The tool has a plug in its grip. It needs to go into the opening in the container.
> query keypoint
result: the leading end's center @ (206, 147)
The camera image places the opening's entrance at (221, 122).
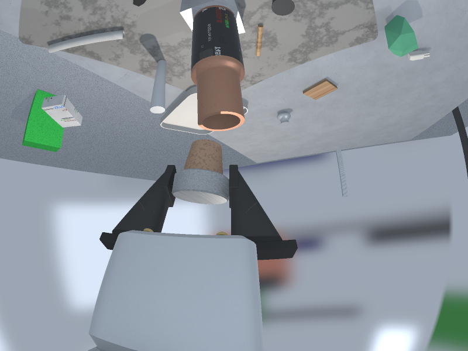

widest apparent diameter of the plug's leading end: 30 px
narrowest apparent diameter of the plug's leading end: 14 px
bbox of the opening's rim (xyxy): [202, 113, 240, 129]
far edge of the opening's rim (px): (221, 129)
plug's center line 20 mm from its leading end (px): (203, 171)
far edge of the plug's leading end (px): (207, 153)
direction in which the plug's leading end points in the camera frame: [0.07, -0.94, 0.34]
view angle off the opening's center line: 66°
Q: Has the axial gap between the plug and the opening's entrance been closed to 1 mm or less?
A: no
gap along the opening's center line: 16.6 mm
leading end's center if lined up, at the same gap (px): (222, 143)
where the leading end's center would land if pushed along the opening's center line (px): (205, 126)
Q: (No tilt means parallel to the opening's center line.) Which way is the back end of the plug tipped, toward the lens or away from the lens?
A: Toward the lens
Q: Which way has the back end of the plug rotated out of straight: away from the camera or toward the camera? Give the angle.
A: Toward the camera, 11°
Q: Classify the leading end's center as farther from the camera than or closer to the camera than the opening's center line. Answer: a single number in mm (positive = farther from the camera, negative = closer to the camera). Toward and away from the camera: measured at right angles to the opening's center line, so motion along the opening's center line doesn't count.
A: 6.7
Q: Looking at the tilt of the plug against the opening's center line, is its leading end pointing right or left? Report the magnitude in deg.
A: 10° right
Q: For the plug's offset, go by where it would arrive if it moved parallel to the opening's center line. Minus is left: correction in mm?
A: 12.2 mm
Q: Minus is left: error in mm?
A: -12.2 mm
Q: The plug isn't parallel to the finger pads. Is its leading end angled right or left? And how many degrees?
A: 4° right
